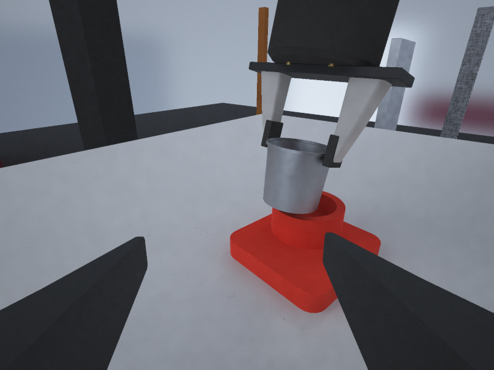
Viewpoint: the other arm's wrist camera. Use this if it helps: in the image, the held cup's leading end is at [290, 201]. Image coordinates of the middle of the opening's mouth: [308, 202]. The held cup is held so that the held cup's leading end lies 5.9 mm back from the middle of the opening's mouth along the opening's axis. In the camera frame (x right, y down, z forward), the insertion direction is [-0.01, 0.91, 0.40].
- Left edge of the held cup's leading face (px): [263, 196]
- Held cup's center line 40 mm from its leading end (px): [299, 153]
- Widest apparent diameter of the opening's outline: 56 px
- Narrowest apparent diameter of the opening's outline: 25 px
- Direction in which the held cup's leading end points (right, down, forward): [-0.12, 0.94, 0.33]
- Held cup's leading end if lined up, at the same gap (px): [308, 196]

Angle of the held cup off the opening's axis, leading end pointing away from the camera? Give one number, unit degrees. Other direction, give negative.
-5

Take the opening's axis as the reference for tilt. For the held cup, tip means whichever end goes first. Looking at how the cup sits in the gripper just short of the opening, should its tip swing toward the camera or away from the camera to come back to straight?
Its tip should swing 5° away from the camera.

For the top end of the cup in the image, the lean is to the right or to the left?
right

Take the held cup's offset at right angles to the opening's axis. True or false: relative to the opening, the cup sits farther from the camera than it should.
False

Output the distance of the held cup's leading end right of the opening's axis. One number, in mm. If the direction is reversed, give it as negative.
-15
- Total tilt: 8°
